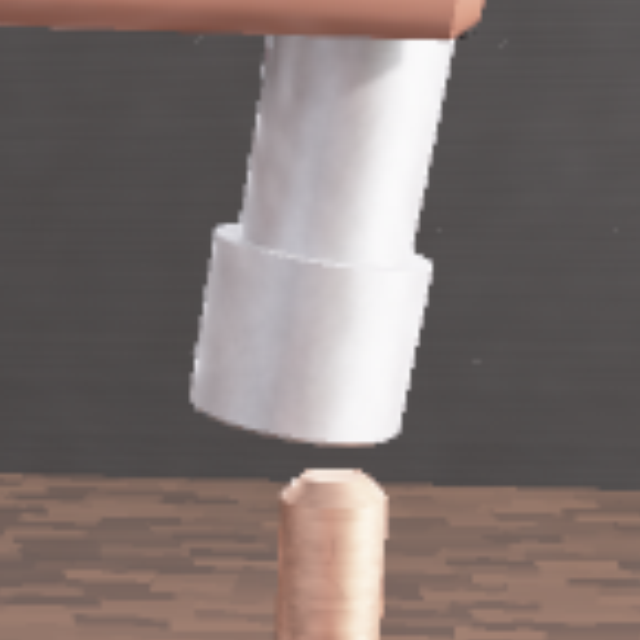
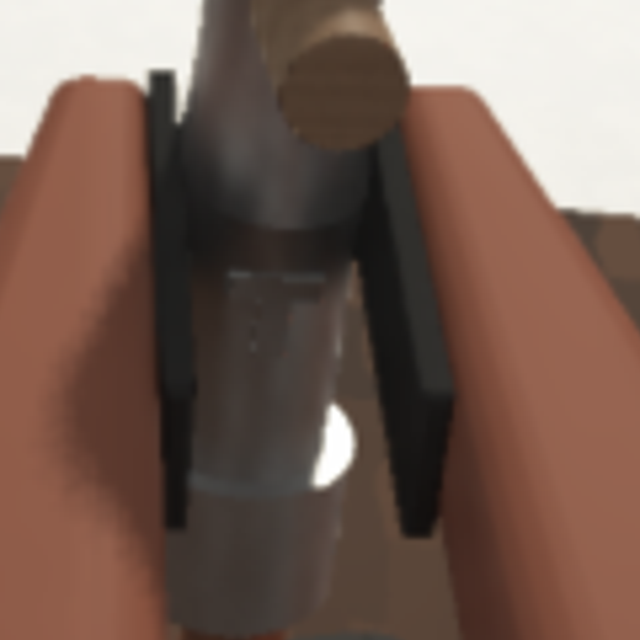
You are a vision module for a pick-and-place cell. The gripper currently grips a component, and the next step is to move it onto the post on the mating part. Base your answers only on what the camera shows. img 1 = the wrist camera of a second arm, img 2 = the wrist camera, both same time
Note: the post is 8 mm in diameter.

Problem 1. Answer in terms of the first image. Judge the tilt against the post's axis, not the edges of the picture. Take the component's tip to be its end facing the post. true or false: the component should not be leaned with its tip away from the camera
true

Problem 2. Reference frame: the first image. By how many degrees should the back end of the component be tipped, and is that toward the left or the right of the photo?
8°, toward the left.

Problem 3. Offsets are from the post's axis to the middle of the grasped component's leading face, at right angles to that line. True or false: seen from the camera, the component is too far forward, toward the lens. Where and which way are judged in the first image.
False

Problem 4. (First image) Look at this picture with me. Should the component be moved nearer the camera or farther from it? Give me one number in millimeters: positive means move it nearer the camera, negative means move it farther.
+2 mm

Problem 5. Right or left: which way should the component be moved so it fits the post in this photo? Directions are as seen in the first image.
right

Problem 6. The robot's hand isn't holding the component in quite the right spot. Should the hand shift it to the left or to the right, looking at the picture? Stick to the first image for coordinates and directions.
It should shift it to the right.
